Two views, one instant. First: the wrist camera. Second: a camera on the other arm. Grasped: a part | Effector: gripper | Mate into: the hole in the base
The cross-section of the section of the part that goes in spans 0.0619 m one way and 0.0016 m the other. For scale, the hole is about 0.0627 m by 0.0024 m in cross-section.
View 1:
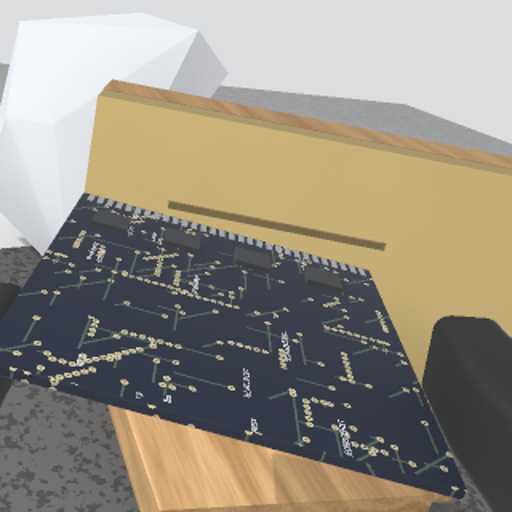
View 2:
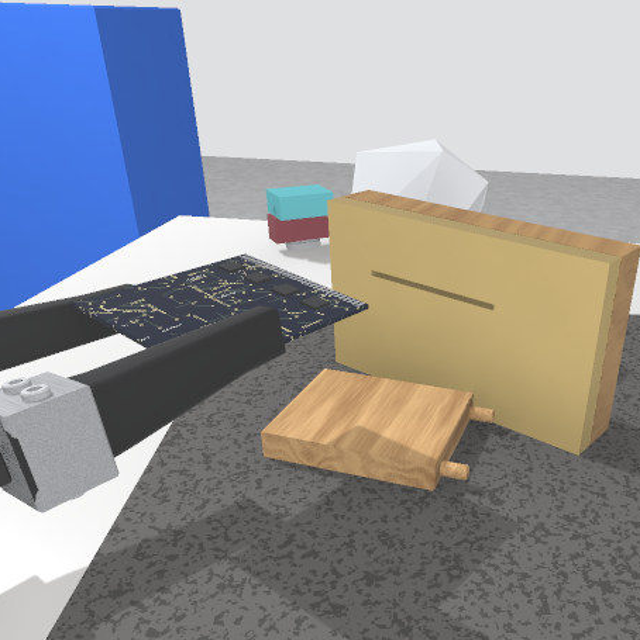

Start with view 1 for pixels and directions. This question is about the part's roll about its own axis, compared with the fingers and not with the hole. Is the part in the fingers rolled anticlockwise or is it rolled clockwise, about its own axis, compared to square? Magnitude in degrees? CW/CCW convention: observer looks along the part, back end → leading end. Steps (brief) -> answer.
Across its leading end, its midline runs from (87, 196) to (362, 271)
Square in the fingers, that would run from (84, 225) to (370, 244)
So it's rolled about 12° clockwise
So: Clockwise, 12 deg

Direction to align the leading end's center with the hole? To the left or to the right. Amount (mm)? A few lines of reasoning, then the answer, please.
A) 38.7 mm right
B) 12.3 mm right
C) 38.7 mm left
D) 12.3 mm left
Leading end at (225, 234), hole at (276, 225)
Gap along the axis ≈ 51.8 mm
Pushed straight in, it lands at (226, 168)
Its miss has a component of 44.2 px to the left
Scale that way ≈ 3.6 px/mm
Offset = 44.2 / 3.6 = 12.3 mm
So: B

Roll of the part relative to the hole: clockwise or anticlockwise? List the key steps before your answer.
Across its leading end, its midline runs from (87, 196) to (362, 271)
Matched to the hole, that would run from (86, 206) to (366, 262)
So it's rolled about 4° clockwise
So: Clockwise

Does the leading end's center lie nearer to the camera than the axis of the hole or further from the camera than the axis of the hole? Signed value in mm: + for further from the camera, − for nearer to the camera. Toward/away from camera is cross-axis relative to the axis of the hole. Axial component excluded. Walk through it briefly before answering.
View 1: leading end at (225, 234), hole at (276, 225)
View 2: leading end at (303, 279), hole at (429, 289)
Let g be the gap along the axis, d the offset away from view 1's camera, and s the offset to the right in view 1
s ≈ -12.3 mm
In view 1 it looks 0.0 mm out along the axis: 0.35 g + 0.93 d + 0.08 s = 0.0
In view 2 it looks 39.9 mm out along the axis: 0.66 g + 0.18 d - 0.73 s = 39.9
Solving: g = 51.9 mm, d = -18.5 mm
So: -18.5

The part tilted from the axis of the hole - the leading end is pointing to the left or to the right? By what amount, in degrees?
0 deg

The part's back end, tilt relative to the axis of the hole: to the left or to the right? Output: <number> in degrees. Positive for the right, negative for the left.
0
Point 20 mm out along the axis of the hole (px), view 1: (281, 252)
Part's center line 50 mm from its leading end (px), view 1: (223, 356)
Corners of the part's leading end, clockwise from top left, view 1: (88, 193), (363, 268), (361, 275), (87, 200)
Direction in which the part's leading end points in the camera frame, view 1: [0.09, -0.38, 0.92]
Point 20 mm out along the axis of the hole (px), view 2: (397, 302)
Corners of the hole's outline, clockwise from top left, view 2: (371, 270), (493, 304), (493, 310), (371, 275)
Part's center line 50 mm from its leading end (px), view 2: (184, 320)
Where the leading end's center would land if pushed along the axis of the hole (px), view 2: (396, 247)

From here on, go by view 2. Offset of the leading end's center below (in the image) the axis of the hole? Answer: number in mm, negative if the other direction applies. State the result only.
-20.2

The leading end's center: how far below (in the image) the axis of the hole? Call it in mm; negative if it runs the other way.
-20.2
